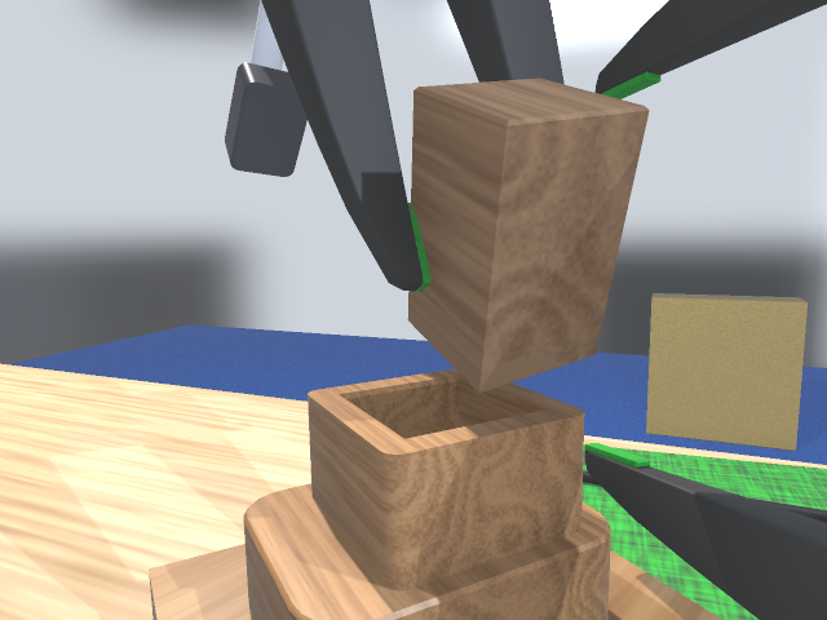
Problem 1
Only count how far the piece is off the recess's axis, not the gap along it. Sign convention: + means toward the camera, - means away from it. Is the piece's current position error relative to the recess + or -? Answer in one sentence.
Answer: The error is -.

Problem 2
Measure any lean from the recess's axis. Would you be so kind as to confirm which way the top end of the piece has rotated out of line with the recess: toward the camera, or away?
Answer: Toward

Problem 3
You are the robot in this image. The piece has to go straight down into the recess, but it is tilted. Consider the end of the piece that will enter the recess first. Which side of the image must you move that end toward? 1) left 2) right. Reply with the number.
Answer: 2

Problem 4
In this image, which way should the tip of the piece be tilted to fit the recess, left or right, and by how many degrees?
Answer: Right, 4 degrees

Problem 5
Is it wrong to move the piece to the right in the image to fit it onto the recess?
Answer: Yes
